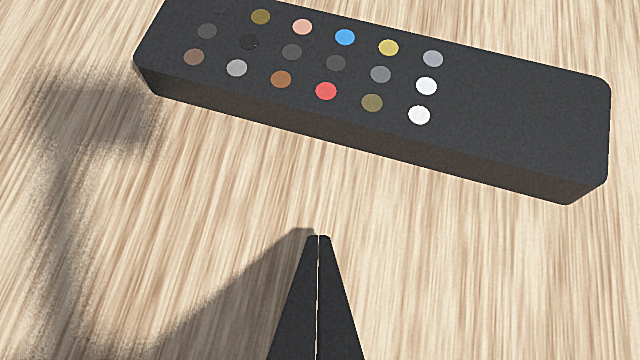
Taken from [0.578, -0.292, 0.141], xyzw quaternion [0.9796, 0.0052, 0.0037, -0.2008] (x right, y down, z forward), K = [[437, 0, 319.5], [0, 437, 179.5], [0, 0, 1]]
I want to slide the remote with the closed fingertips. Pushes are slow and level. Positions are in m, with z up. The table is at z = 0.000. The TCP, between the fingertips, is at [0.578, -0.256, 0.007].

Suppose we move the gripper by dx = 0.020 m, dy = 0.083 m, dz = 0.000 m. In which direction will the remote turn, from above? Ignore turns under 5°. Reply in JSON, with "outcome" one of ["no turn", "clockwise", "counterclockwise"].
{"outcome": "clockwise"}

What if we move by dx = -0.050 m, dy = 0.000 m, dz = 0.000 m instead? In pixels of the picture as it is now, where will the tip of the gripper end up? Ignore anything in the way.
[158, 240]
